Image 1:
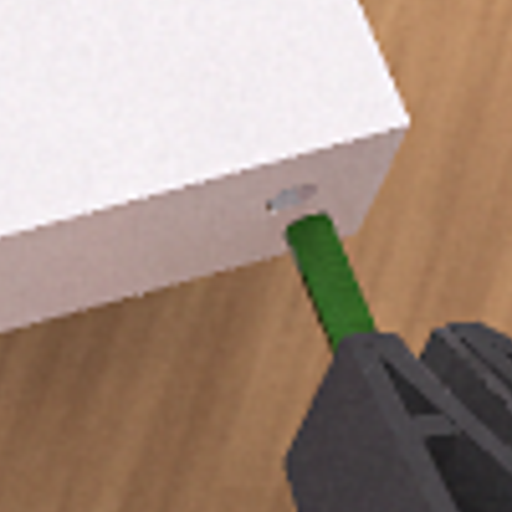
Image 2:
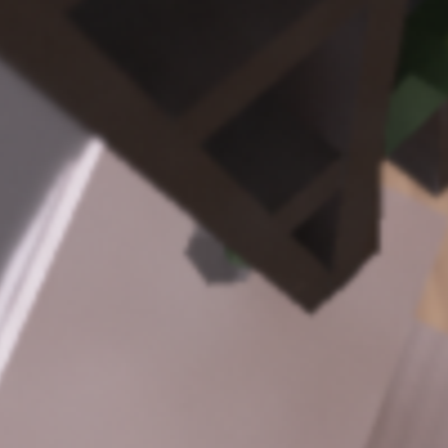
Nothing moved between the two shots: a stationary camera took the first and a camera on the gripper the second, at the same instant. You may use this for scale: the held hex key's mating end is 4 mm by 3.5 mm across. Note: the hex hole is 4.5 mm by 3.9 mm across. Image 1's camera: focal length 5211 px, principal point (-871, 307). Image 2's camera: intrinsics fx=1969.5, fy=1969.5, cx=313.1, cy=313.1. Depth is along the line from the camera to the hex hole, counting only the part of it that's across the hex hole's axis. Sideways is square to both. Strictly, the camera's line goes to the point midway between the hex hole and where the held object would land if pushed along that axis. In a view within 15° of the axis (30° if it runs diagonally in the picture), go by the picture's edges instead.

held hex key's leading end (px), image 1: (305, 223)
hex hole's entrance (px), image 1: (291, 197)
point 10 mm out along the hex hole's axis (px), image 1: (339, 312)
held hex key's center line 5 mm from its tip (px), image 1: (329, 280)
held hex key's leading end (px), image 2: (251, 240)
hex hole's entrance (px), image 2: (222, 250)
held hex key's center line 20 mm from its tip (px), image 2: (356, 132)
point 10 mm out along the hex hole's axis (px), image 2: (268, 203)
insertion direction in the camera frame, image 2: [-0.28, 0.21, 0.94]
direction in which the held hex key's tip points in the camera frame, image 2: [-0.27, 0.21, 0.94]
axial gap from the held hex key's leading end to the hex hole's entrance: 2 mm
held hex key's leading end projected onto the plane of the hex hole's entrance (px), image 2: (242, 249)
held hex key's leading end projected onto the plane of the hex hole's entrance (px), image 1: (296, 201)

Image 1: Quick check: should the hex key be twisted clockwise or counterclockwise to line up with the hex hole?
counterclockwise

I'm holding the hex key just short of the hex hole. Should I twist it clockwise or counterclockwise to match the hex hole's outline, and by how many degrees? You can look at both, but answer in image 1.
Counterclockwise, 22 degrees.

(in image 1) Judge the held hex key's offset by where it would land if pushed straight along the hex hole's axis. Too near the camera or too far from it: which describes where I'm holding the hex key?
Too far from it.

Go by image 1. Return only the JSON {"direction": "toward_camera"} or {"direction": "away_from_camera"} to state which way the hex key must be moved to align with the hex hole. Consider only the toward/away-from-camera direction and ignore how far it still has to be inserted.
{"direction": "toward_camera"}
